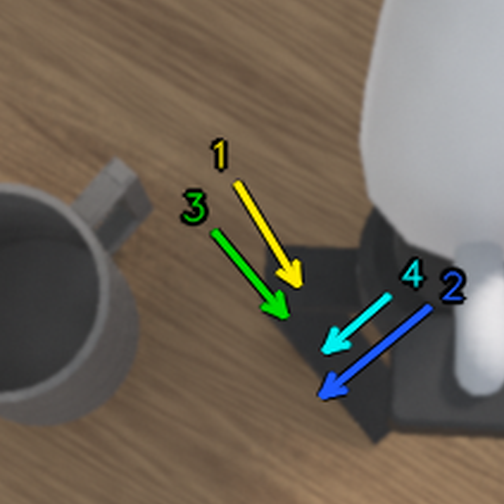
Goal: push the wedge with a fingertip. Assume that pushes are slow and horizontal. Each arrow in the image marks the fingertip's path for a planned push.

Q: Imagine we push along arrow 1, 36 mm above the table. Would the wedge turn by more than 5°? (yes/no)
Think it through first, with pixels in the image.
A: The push goes from (237, 184) to (297, 284).
In the image, it goes mostly down.
The center of mass is at (325, 337). Projected to the push's height, it's at (324, 329).
The push's line passes through the center of mass.
Pushing down, through the center of mass, slides it with almost no turn.
Answer: no
